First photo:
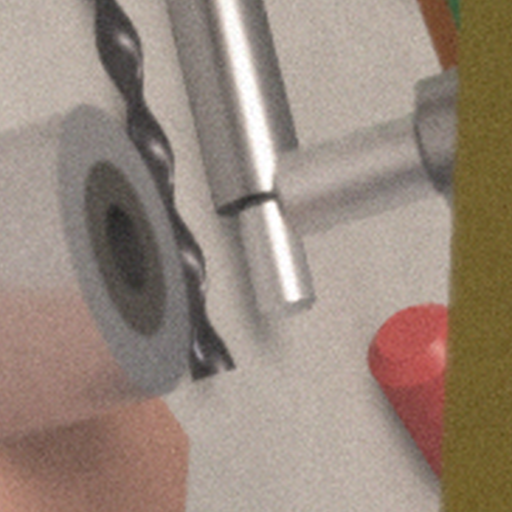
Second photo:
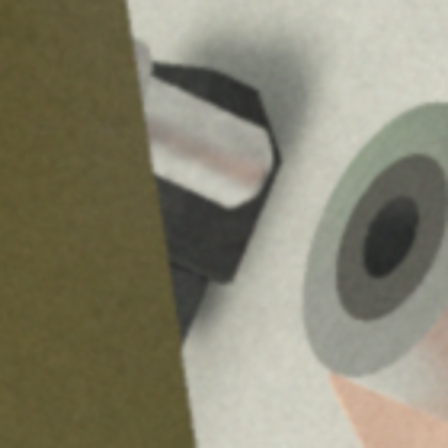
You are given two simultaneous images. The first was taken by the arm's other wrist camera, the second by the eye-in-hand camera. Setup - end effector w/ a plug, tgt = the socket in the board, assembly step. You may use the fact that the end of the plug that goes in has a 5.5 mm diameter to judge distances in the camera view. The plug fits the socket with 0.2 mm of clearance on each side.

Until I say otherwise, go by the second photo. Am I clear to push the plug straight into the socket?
Yes. It's lined up and straight, so push it straight in.

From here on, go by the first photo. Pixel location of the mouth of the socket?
(125, 248)

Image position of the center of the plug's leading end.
(281, 199)

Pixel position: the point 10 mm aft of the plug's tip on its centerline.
(426, 153)

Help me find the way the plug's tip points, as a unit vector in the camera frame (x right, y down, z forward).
[-0.93, 0.31, 0.20]

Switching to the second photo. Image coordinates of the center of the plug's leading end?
(254, 172)

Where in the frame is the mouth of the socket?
(390, 236)

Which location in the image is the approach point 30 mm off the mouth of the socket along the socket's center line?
(4, 54)

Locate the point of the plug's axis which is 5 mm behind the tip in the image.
(190, 142)

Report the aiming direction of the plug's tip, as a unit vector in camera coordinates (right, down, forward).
[0.87, 0.42, 0.26]

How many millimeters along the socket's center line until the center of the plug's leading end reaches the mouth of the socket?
11 mm

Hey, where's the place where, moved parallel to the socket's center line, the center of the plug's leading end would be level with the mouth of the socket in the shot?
(390, 236)

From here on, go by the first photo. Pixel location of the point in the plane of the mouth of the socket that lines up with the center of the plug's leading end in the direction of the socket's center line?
(125, 248)
